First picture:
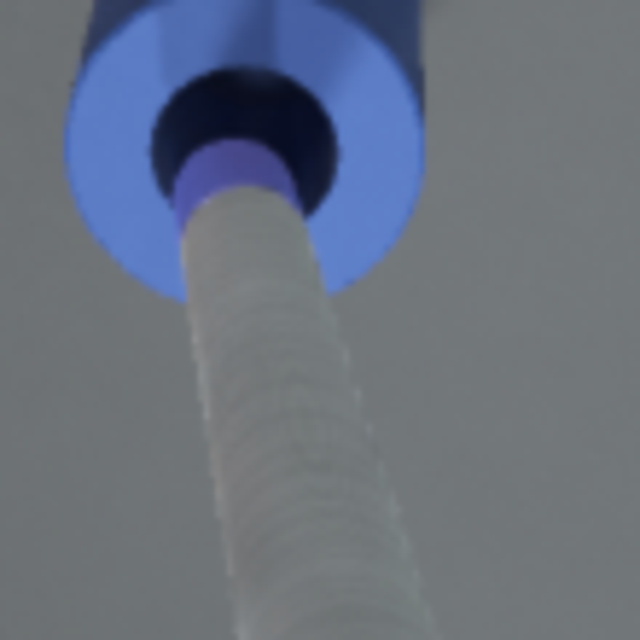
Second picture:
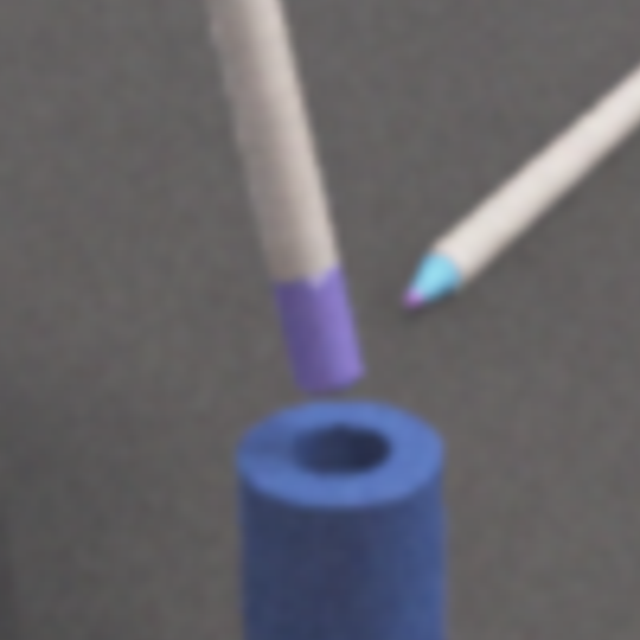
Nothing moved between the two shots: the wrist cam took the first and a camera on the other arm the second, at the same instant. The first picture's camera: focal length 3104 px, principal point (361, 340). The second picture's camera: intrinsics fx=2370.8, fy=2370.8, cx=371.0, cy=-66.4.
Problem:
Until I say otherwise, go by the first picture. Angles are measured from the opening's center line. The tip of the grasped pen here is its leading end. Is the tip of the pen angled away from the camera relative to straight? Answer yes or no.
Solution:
yes
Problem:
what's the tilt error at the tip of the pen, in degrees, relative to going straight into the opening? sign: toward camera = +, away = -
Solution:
-12°
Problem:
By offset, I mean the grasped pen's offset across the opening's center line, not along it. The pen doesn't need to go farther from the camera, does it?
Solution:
Yes, it does.
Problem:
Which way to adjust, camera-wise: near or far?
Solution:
Far.
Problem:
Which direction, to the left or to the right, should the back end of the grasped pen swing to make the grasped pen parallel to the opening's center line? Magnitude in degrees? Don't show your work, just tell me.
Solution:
left, 4 degrees
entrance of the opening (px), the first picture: (244, 153)
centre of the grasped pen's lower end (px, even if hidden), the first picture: (233, 195)
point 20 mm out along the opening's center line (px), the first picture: (230, 279)
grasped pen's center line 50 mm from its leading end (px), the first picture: (284, 417)
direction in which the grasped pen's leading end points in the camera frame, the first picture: [-0.09, -0.27, 0.96]
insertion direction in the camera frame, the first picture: [0.01, -0.45, 0.89]
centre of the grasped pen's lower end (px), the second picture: (330, 383)
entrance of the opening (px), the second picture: (339, 450)
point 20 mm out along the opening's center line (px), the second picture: (335, 299)
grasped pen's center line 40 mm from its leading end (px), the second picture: (256, 66)
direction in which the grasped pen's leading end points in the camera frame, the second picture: [0.21, 0.96, 0.19]
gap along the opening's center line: 9.1 mm
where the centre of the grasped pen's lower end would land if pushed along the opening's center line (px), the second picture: (331, 451)
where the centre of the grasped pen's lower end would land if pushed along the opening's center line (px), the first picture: (239, 141)
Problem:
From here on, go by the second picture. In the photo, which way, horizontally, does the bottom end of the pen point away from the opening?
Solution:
Right
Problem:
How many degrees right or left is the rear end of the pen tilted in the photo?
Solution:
11° left.
